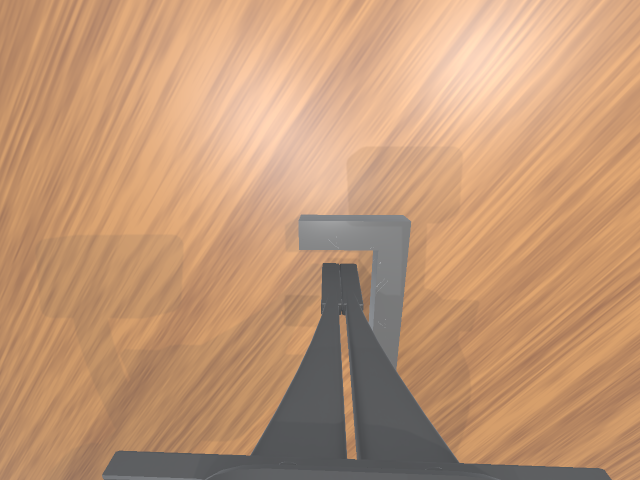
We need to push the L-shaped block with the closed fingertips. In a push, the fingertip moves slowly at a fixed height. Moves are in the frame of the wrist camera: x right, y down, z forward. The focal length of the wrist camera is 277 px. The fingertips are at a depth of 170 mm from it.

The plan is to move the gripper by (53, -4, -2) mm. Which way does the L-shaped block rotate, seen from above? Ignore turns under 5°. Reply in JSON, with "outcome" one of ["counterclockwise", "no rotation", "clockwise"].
{"outcome": "clockwise"}

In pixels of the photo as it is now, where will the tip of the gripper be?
(427, 261)

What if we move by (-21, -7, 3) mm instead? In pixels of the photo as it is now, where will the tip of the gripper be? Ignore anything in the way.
(305, 256)

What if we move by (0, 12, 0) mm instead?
(339, 288)
